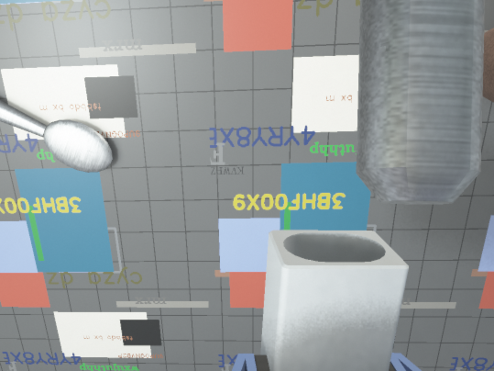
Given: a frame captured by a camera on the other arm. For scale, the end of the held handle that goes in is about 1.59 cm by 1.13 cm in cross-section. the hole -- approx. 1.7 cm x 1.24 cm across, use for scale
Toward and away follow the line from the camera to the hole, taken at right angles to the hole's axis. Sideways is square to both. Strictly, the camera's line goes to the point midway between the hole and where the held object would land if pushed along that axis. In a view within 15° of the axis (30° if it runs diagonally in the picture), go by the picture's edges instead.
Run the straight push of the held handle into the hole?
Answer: No. Tilt the held handle's rear end 7° to the right and 21° nearer to the camera, pivoting on its leading end. Shift the held handle 11 mm to the left and 8 mm further from the camera. Then push it straight in.
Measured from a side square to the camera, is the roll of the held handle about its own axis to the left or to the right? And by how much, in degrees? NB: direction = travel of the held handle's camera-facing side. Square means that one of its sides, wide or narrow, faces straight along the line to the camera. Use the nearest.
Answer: Right, 28°
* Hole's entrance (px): (333, 246)
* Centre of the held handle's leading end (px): (415, 202)
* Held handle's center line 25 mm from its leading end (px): (419, 20)
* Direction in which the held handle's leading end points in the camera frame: [-0.03, 1.00, 0.00]
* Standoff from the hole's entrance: 12 mm
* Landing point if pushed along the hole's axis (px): (400, 277)
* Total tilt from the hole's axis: 22°
